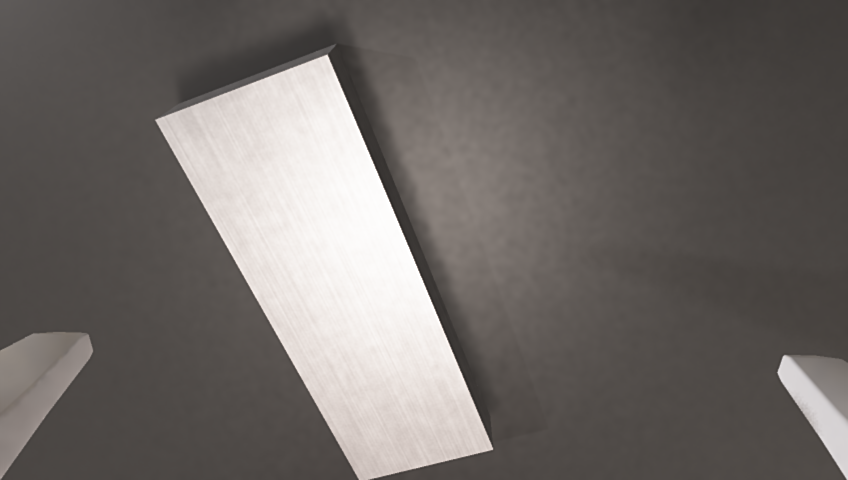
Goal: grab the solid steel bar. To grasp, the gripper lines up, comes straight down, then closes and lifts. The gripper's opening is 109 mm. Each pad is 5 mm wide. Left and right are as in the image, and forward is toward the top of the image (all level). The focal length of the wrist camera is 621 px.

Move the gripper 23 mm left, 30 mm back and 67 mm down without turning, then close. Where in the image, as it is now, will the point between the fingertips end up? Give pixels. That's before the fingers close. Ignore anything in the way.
[352, 290]

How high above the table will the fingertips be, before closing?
6 mm

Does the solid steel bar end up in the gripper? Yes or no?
Yes
